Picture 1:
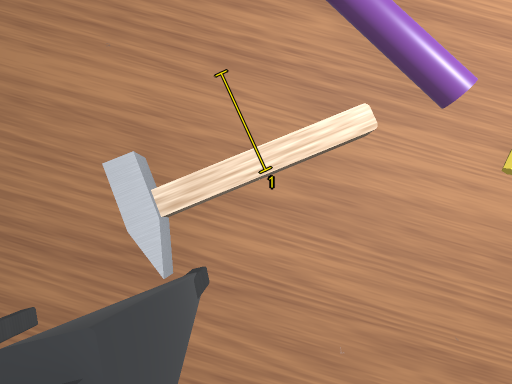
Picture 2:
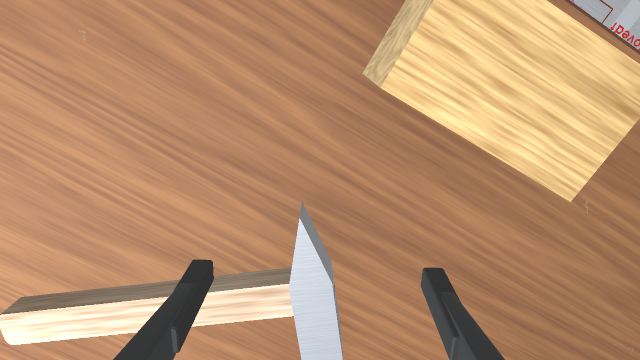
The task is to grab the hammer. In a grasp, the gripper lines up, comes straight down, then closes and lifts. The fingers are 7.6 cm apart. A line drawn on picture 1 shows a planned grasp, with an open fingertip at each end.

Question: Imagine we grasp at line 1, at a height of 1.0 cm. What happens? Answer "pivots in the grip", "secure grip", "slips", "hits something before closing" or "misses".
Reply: hits something before closing

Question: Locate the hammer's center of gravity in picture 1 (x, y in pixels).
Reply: (156, 200)
